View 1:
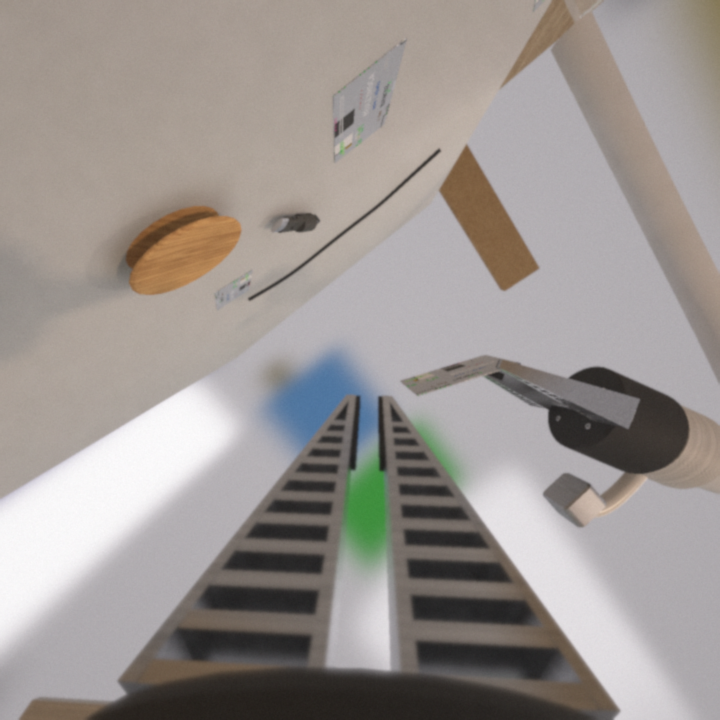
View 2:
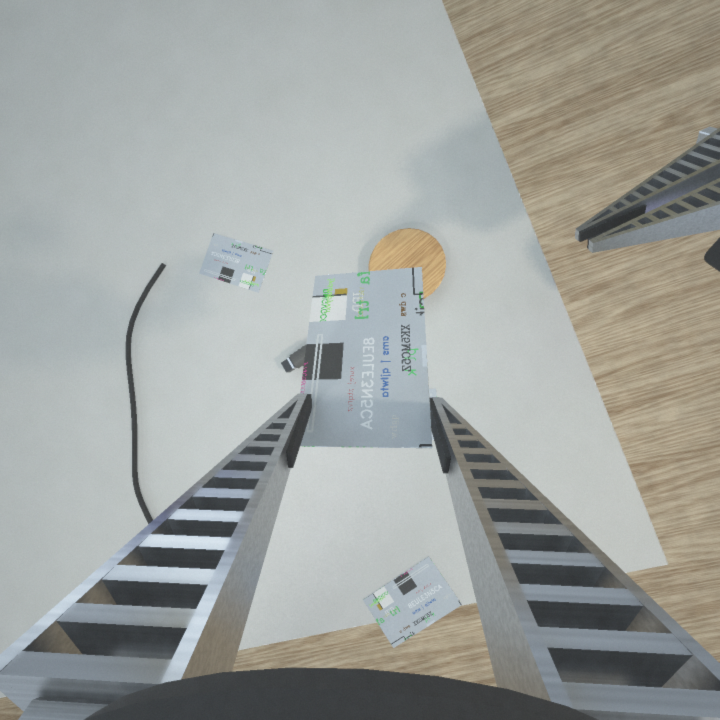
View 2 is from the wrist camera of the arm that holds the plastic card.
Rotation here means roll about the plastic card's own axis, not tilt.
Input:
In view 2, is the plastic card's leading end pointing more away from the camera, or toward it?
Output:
Away
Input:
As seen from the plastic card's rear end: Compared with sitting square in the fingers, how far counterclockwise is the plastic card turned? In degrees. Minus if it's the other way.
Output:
8
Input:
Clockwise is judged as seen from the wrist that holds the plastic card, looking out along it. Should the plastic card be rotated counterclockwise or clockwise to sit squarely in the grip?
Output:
Clockwise
